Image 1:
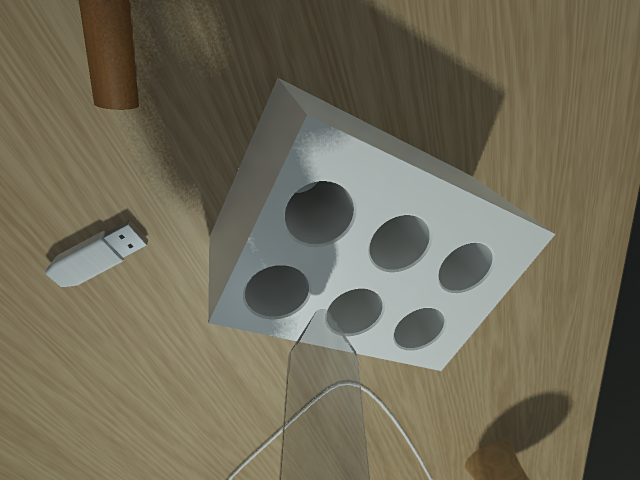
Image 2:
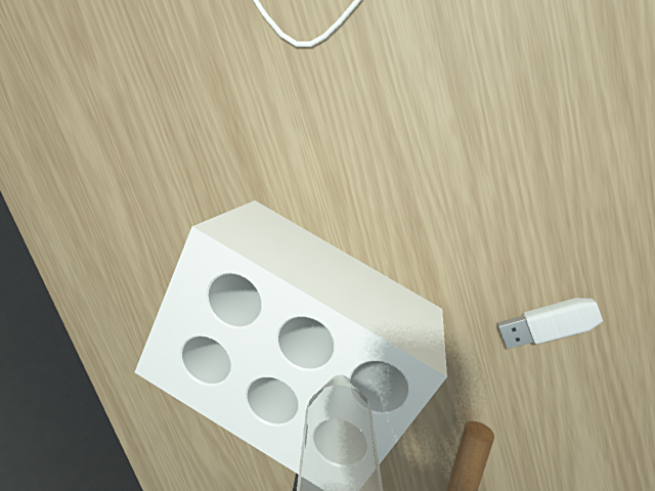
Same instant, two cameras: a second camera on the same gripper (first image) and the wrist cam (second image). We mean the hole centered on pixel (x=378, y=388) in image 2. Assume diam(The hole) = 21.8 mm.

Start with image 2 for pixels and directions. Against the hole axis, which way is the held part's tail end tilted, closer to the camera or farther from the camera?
closer
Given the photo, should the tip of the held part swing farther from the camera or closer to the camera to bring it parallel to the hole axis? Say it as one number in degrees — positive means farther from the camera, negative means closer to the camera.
-6
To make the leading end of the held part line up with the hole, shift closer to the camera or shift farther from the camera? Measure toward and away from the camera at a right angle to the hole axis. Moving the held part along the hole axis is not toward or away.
farther
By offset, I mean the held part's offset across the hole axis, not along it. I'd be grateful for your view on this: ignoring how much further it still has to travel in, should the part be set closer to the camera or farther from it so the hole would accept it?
farther
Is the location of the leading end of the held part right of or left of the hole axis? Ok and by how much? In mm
14.5 mm left
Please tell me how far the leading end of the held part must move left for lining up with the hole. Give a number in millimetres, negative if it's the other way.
-14.5
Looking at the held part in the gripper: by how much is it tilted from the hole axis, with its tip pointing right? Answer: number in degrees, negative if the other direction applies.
-12
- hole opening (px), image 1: (277, 293)
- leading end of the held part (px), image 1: (322, 314)
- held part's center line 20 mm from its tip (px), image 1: (323, 364)
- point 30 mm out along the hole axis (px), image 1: (292, 362)
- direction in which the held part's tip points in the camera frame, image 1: [-0.01, -0.57, 0.82]
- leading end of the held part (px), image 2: (338, 381)
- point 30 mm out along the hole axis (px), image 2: (366, 449)
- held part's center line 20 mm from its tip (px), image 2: (338, 417)
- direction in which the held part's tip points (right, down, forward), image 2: [0.00, -0.22, 0.97]
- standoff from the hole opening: 7.3 mm
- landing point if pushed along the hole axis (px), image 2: (342, 369)
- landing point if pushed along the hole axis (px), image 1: (317, 300)
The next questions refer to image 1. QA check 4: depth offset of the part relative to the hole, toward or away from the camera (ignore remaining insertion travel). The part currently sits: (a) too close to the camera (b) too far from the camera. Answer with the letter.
b
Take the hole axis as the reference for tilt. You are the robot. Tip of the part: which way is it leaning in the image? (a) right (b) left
a
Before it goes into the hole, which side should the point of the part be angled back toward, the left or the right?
It should be angled back toward the left.
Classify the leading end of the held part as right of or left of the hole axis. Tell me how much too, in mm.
12.4 mm right
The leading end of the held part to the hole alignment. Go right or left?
left
